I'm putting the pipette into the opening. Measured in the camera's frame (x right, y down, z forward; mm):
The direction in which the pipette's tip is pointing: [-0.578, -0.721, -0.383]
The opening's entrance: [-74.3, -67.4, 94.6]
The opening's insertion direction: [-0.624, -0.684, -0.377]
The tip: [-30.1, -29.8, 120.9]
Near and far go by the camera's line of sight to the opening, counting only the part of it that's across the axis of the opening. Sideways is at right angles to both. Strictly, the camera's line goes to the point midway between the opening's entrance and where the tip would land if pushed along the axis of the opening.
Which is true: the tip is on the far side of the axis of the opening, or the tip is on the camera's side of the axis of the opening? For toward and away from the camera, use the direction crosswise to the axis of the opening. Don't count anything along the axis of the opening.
Far side
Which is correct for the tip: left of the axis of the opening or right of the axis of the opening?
Right
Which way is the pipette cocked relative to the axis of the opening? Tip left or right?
Right
